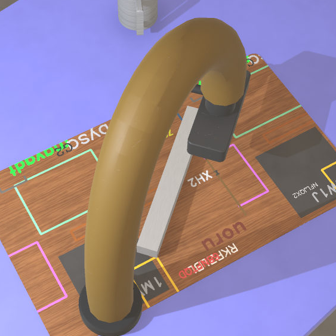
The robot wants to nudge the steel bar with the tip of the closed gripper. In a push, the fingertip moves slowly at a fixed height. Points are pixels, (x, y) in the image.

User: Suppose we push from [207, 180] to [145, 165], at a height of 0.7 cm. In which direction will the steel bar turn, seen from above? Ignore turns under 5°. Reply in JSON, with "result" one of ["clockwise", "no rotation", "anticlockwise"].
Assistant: {"result": "anticlockwise"}
